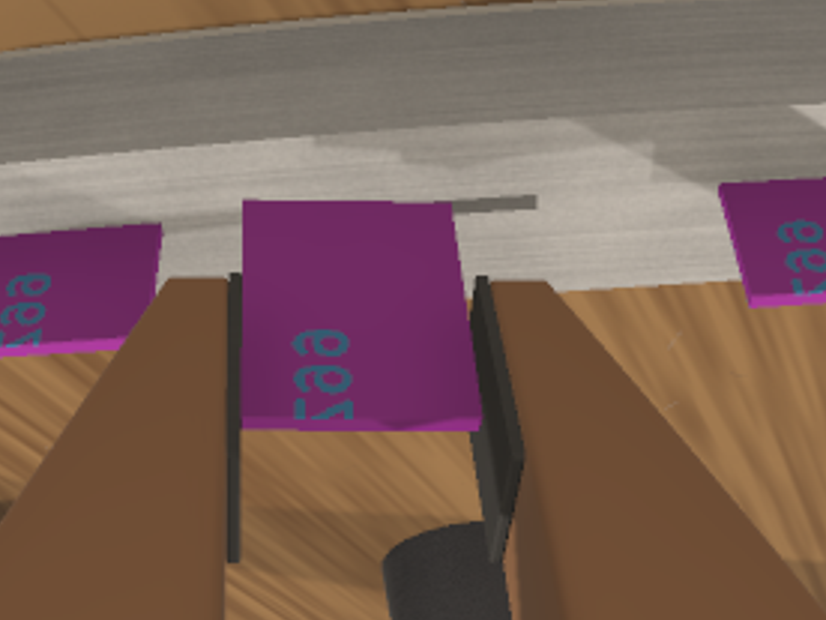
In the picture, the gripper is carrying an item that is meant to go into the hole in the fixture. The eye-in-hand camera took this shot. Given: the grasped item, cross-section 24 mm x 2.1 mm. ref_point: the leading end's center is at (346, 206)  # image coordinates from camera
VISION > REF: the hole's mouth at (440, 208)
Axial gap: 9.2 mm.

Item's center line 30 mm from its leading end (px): (361, 409)
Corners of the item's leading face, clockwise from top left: (242, 198), (451, 201), (448, 214), (241, 212)
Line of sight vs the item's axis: 43°
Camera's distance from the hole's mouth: 17.2 cm
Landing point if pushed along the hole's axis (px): (346, 154)
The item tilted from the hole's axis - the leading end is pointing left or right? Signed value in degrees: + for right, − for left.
-3
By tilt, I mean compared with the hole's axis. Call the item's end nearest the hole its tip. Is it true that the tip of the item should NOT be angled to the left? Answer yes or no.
yes
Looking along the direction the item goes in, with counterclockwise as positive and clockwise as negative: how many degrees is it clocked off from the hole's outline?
-9°
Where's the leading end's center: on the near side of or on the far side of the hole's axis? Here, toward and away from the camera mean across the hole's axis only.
Near side
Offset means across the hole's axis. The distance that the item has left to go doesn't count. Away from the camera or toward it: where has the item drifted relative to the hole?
Toward it
